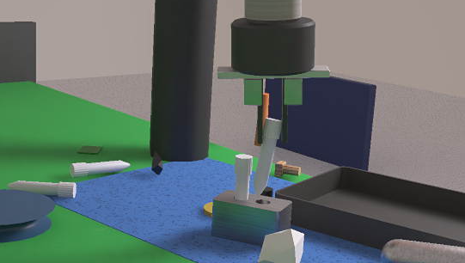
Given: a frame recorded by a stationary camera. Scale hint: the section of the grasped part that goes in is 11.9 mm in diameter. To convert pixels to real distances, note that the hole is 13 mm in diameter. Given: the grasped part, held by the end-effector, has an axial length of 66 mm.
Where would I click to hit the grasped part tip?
(257, 196)
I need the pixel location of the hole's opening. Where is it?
(262, 201)
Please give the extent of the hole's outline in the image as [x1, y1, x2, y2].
[255, 199, 270, 204]
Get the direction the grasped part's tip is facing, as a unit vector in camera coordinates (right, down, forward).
[-0.20, 0.97, 0.13]
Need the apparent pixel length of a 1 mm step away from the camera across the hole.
0.4
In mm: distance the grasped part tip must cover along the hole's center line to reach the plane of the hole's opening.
6.3 mm
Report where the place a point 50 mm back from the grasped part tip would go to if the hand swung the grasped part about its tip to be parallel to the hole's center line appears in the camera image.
(261, 138)
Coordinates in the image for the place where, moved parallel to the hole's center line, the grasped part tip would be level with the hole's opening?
(256, 203)
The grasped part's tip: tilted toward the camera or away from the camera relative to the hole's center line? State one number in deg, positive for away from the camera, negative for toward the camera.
-7
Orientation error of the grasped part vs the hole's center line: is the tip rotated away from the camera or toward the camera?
toward
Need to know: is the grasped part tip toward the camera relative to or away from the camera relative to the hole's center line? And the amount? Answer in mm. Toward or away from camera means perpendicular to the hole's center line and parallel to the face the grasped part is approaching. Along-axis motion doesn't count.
Hard to tell from this view: somewhere between 10.0 mm toward and 3.0 mm away. I'd look again from closer, or from another side.
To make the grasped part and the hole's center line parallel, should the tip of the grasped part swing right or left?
right
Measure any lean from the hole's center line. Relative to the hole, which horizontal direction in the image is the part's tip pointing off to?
Left
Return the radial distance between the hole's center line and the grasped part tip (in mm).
7.6 mm
